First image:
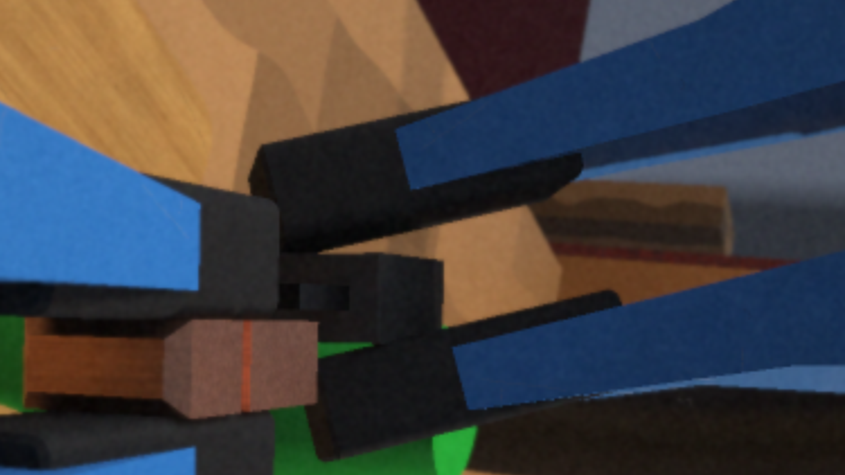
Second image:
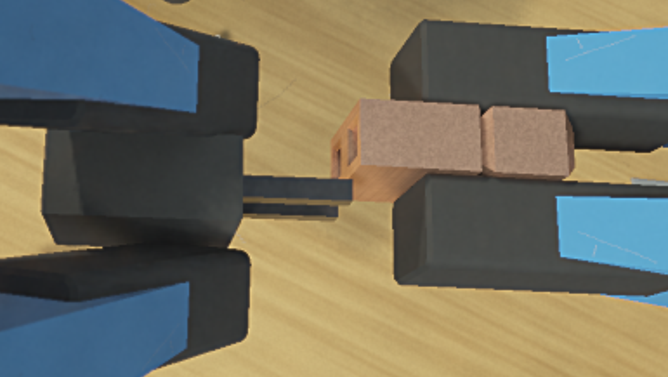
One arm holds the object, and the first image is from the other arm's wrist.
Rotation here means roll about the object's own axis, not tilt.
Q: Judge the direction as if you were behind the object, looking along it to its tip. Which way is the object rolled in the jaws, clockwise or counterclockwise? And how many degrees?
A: Counterclockwise, 16°
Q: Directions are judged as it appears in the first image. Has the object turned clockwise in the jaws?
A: Yes
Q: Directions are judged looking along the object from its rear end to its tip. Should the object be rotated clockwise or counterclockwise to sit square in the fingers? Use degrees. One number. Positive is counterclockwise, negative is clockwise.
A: -16
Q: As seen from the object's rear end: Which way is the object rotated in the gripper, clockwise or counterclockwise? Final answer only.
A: Counterclockwise
